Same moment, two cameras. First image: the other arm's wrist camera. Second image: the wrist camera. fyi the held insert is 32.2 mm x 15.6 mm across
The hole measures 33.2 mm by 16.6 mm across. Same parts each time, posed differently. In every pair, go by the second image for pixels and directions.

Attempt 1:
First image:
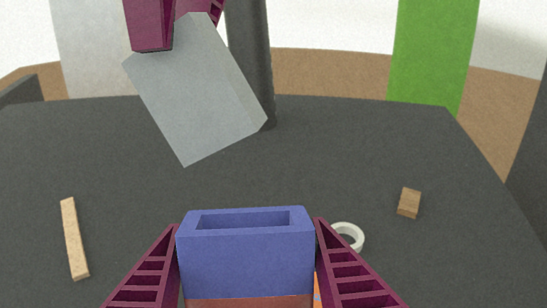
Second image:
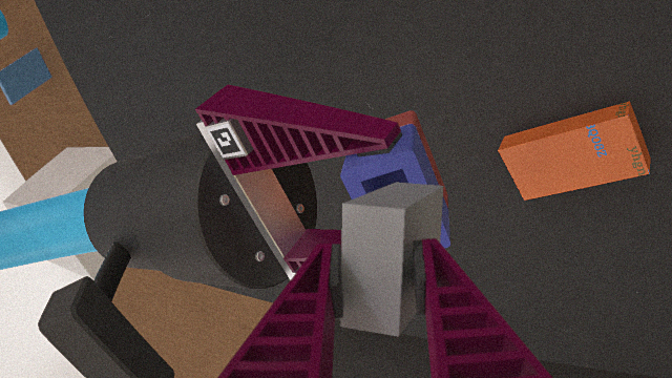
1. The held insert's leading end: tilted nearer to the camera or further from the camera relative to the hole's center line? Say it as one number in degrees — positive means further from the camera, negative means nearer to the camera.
23.0
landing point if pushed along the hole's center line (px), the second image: (418, 190)
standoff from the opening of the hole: 26.3 mm

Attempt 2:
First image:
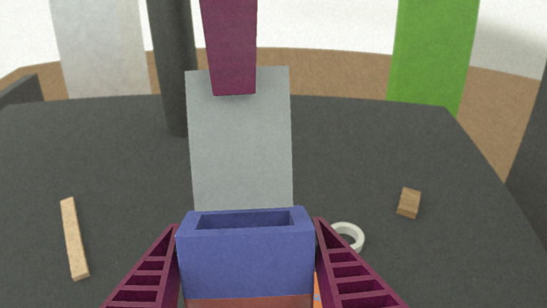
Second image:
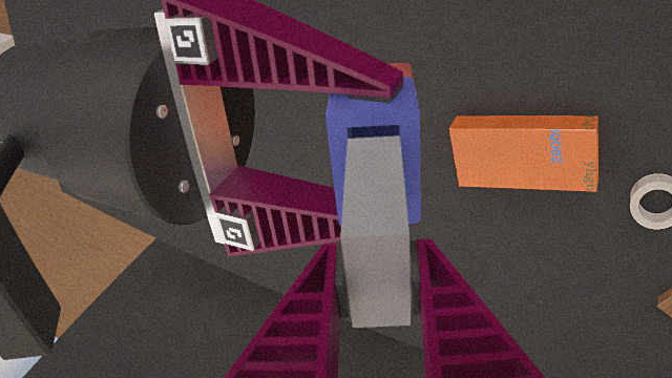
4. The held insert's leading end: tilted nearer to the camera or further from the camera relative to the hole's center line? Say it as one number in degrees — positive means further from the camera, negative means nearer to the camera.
0.0
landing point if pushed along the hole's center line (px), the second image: (376, 170)
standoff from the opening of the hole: 6.2 mm
